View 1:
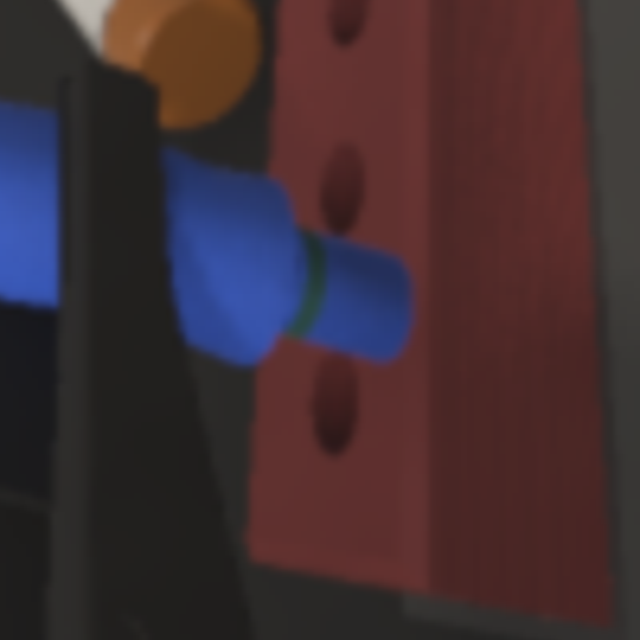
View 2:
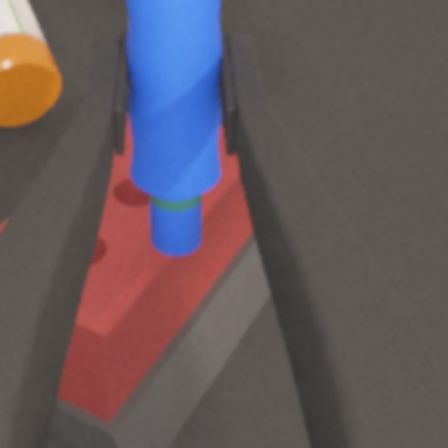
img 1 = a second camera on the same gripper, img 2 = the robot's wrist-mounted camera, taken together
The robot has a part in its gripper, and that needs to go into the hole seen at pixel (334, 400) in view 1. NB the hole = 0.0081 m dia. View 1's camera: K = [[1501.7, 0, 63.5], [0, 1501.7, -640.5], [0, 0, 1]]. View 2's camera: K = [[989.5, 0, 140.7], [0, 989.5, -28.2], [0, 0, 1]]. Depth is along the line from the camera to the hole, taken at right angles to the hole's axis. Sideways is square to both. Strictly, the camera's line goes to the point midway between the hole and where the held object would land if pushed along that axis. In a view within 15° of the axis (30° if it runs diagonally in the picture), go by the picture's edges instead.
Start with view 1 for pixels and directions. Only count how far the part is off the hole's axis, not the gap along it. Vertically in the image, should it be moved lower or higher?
Lower

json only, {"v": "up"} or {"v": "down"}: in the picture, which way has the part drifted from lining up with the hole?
{"v": "up"}

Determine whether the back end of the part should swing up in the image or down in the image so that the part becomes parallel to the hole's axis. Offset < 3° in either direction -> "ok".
ok

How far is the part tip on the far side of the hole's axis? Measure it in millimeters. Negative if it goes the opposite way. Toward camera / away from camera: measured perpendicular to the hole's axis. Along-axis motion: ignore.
-13

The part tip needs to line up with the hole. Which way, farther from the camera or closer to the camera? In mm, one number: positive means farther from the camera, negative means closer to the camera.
13

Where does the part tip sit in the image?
(389, 308)

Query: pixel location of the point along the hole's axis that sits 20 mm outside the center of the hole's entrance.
(132, 354)

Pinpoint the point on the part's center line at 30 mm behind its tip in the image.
(62, 212)

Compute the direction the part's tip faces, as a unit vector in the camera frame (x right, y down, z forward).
[0.91, 0.37, 0.18]

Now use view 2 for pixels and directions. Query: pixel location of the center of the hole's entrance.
(80, 249)

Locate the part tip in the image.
(176, 240)

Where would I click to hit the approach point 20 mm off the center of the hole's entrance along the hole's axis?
(74, 144)

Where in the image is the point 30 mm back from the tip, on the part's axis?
(174, 68)

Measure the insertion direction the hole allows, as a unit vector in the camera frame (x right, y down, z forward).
[0.02, 0.91, 0.42]

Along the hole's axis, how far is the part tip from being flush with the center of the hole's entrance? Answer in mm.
3 mm

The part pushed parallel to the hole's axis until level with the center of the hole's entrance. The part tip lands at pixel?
(176, 257)

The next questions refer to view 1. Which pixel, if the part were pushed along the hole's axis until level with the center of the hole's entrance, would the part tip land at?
(424, 316)
